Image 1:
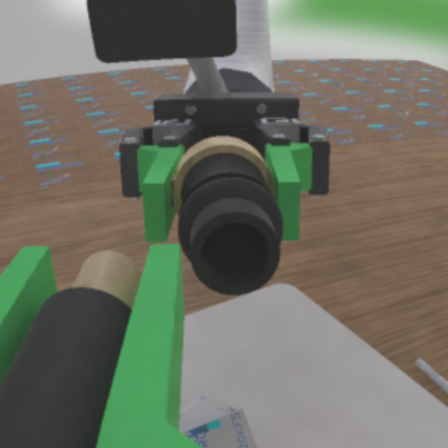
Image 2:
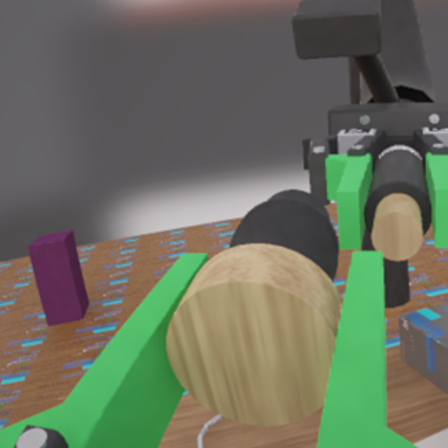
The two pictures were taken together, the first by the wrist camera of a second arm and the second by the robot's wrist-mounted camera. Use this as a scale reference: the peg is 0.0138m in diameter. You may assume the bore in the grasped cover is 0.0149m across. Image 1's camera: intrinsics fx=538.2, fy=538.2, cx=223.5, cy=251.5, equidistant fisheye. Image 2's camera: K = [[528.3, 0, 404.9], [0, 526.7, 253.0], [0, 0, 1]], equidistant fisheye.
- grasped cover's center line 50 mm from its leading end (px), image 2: (262, 325)
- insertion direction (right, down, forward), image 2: [0.00, -0.35, 0.94]
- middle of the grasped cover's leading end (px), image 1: (235, 255)
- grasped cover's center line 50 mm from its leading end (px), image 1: (223, 192)
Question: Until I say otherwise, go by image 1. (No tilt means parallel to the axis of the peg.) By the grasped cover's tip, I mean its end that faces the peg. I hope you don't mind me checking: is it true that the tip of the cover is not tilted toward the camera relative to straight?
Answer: No
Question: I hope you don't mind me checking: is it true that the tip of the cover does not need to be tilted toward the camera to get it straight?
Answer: Yes
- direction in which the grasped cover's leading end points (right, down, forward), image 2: [-0.07, -0.43, 0.90]
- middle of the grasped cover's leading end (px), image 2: (294, 223)
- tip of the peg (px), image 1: (110, 278)
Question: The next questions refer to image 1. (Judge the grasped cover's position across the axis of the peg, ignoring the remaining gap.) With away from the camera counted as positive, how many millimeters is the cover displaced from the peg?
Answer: -11.0 mm
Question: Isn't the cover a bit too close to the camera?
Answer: Yes
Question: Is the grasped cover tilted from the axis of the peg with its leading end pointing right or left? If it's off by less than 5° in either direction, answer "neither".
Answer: neither
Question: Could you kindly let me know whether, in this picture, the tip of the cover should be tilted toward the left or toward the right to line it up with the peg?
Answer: The tip should be tilted toward the left.
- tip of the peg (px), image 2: (397, 237)
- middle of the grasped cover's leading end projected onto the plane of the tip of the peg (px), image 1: (235, 257)
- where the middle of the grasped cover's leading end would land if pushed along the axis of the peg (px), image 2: (295, 222)
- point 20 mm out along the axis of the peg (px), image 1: (126, 238)
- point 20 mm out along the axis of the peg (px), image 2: (396, 264)
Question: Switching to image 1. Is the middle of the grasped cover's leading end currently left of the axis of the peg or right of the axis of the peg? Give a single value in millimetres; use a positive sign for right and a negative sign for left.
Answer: +25.7
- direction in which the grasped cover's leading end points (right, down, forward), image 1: [0.05, 0.38, -0.93]
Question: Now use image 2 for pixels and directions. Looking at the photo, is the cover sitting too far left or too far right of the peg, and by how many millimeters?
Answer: Too far left, 27.5 mm
